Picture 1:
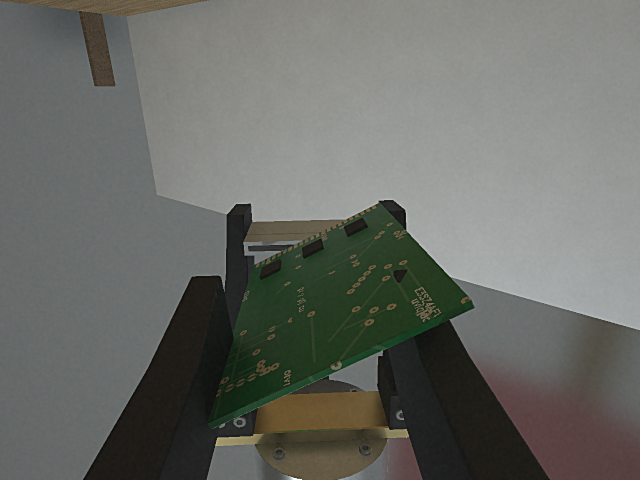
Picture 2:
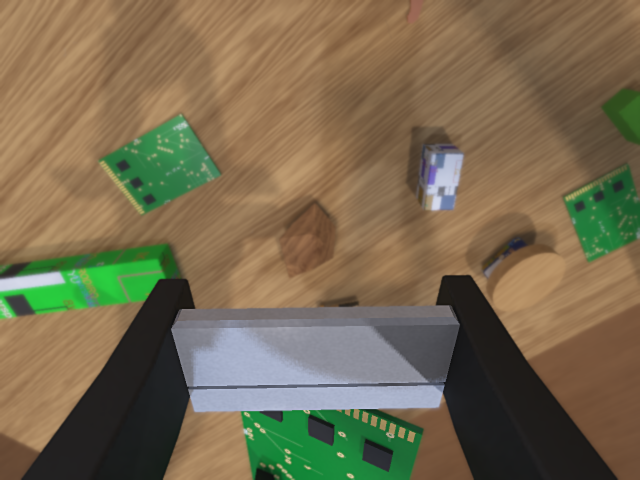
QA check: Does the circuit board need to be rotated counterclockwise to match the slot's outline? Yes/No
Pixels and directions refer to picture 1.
No
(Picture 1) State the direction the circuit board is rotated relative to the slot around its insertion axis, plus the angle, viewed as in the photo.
counterclockwise, 26°
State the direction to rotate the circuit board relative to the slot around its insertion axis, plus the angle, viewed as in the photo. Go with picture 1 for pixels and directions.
clockwise, 26°
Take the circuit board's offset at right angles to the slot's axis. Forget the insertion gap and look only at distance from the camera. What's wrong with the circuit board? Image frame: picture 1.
Too close to the camera.
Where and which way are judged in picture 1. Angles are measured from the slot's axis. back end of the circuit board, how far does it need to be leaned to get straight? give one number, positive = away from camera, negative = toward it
+2°
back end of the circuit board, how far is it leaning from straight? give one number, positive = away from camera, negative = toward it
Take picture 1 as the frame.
-2°
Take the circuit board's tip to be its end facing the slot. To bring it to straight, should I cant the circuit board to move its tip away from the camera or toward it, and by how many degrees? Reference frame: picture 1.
Tip toward the camera, 2°
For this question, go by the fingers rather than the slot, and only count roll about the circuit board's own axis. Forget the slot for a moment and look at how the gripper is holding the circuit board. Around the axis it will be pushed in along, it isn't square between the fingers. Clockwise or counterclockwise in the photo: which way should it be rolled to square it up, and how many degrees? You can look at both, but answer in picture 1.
clockwise, 26 degrees
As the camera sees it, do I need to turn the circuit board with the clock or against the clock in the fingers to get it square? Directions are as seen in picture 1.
with
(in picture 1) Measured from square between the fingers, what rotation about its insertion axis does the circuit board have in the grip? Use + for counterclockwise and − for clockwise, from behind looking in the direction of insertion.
26°
